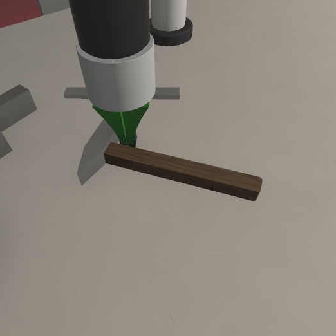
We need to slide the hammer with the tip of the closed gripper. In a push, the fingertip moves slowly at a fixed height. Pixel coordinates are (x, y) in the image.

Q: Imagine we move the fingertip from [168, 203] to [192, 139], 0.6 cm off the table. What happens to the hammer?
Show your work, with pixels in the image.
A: In the image, it goes mostly up.
The center of mass is at [109, 149].
The push's line passes right of the center of mass.
Pushing up, right of the center of mass, turns it counterclockwise.
Answer: It slides, and turns counterclockwise by about 40° (seen from above).
